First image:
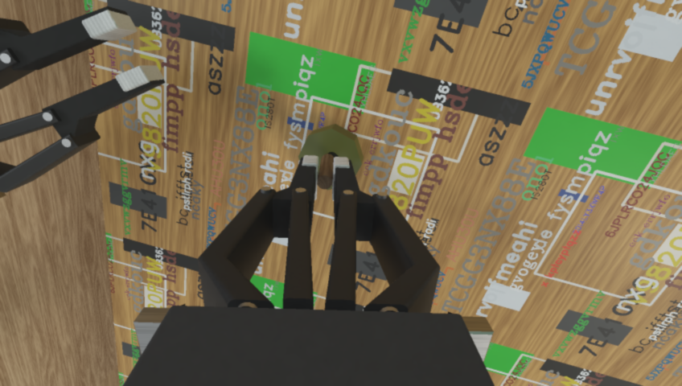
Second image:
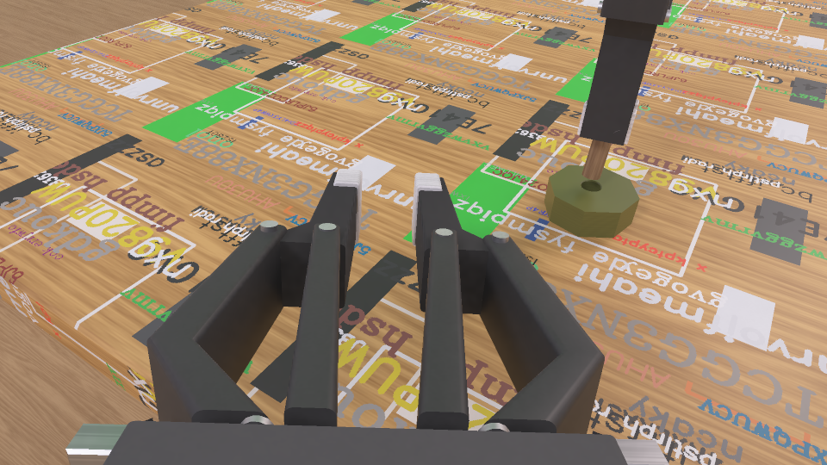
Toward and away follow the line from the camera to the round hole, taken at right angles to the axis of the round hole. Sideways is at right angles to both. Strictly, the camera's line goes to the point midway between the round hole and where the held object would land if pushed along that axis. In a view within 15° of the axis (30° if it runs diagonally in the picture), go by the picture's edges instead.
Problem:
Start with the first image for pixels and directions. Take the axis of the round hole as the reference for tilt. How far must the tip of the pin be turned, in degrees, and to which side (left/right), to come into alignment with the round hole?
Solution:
8.1 degrees, right
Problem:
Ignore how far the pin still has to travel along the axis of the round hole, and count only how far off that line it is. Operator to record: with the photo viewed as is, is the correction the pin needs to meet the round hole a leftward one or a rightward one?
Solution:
Rightward
